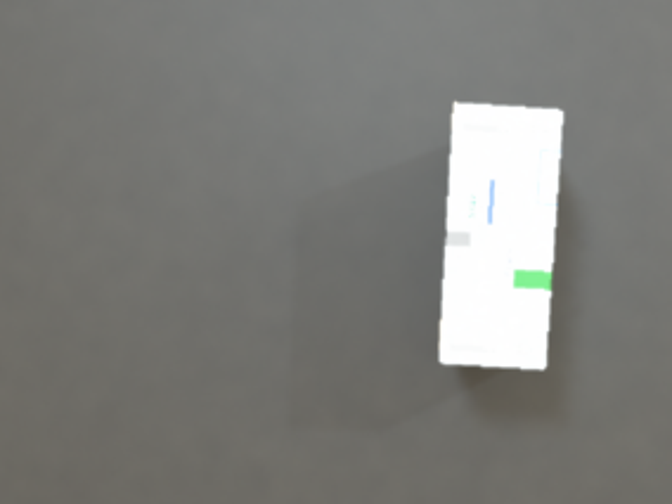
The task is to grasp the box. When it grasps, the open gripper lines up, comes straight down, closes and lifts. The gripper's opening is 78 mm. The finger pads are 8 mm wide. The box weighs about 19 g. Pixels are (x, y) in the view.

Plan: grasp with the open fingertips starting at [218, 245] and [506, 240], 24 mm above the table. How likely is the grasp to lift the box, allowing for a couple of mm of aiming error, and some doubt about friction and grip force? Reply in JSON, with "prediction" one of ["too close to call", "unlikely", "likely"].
{"prediction": "unlikely"}
